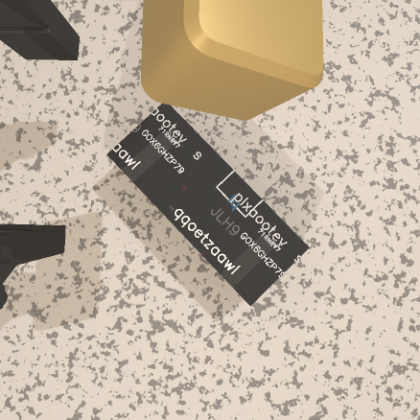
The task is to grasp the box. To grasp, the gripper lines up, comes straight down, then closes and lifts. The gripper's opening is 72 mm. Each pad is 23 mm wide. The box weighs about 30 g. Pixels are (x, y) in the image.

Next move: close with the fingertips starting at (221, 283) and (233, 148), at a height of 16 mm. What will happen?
A finger hits the box on the way in.
